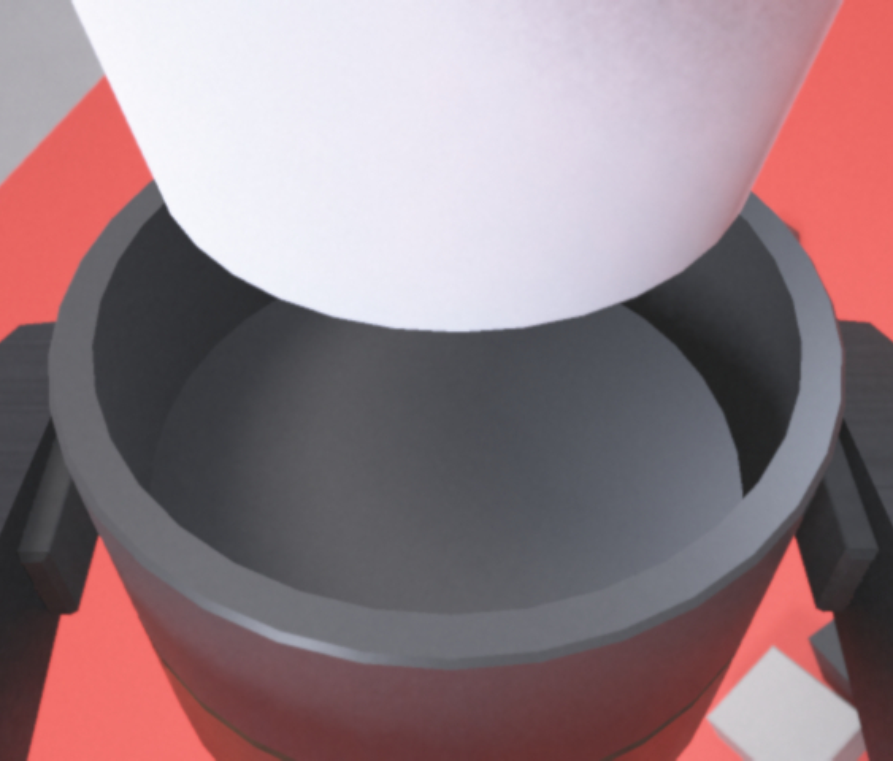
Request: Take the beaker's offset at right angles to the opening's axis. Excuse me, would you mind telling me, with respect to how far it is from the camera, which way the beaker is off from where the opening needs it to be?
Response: Too far from the camera
